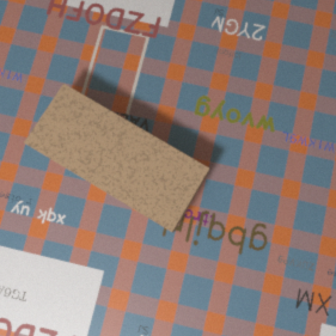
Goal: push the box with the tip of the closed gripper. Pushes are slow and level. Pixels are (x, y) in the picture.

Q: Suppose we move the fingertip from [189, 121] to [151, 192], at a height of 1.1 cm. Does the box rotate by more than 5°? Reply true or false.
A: true
